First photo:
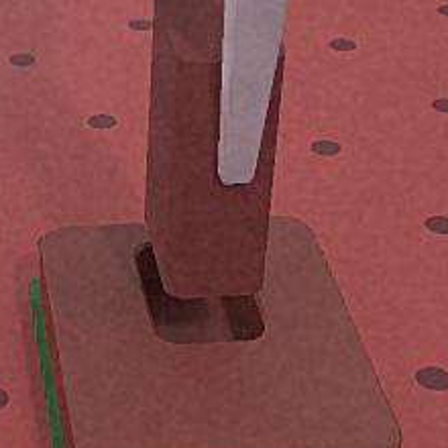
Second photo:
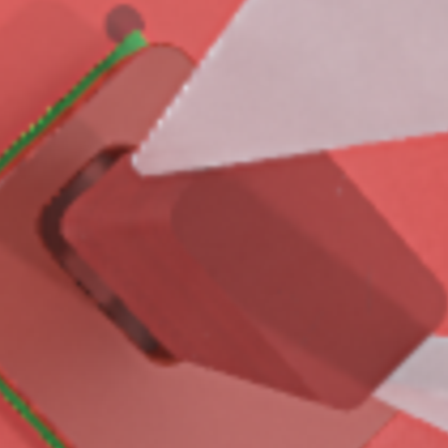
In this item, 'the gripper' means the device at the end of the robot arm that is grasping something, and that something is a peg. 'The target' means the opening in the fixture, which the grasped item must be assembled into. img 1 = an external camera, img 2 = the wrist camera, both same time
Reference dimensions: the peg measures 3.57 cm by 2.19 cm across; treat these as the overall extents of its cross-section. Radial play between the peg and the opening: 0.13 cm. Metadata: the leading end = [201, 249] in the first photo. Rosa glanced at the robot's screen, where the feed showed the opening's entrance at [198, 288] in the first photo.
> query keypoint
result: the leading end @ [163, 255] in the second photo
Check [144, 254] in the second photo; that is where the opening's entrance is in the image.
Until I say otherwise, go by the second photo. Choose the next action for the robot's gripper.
It's lined up and straight, so push it straight in.
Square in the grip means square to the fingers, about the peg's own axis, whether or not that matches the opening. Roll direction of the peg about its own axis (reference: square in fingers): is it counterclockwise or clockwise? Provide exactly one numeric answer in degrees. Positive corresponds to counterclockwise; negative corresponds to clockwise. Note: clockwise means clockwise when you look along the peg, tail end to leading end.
0
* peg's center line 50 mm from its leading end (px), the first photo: [214, 55]
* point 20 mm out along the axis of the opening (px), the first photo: [203, 216]
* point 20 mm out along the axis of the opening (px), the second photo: [180, 256]
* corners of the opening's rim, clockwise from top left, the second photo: [28, 224], [122, 134], [256, 283], [165, 373]
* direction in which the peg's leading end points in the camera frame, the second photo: [-0.14, -0.01, 0.99]
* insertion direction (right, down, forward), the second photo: [-0.14, -0.01, 0.99]
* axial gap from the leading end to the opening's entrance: 10.9 mm
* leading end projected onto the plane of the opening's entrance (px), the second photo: [144, 254]
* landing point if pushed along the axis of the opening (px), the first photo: [198, 288]
